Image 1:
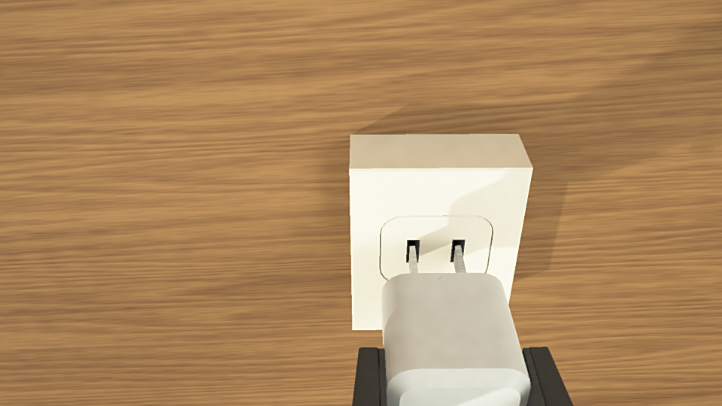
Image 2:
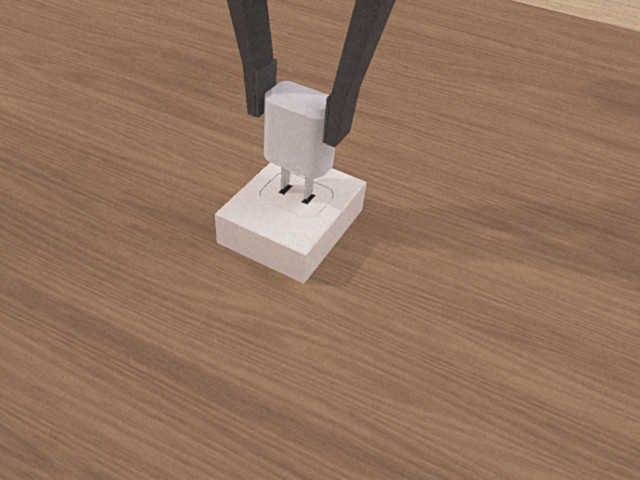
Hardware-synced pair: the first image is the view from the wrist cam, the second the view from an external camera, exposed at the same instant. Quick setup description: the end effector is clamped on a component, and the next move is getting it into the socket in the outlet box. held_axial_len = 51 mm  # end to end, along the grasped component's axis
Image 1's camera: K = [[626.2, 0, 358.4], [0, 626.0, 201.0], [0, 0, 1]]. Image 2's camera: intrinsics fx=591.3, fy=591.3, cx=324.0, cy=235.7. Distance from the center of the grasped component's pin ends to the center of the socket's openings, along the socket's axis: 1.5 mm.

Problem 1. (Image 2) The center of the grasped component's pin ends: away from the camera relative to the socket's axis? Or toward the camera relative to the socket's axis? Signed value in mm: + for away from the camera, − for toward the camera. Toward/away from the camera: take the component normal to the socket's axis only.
0.5
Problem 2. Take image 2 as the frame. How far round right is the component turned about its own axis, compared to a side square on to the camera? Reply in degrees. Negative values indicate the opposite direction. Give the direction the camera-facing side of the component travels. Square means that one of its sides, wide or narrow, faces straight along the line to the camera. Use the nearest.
-28.5
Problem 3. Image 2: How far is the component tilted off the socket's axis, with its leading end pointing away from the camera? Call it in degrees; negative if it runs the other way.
0.0
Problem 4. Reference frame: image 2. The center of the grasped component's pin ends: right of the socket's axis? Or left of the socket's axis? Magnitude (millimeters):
left, 0.2 mm
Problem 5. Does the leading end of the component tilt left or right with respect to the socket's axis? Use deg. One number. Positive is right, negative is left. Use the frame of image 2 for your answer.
-0.3
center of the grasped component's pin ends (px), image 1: (434, 253)
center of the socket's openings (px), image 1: (435, 251)
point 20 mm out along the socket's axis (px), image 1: (442, 300)
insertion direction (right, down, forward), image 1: [0.00, -0.57, 0.82]
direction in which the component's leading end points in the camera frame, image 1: [0.00, -0.57, 0.82]
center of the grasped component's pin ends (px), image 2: (296, 190)
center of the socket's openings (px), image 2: (296, 193)
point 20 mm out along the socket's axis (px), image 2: (298, 159)
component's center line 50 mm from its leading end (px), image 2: (302, 98)
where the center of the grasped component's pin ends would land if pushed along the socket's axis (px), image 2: (296, 193)
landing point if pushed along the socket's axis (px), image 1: (433, 250)
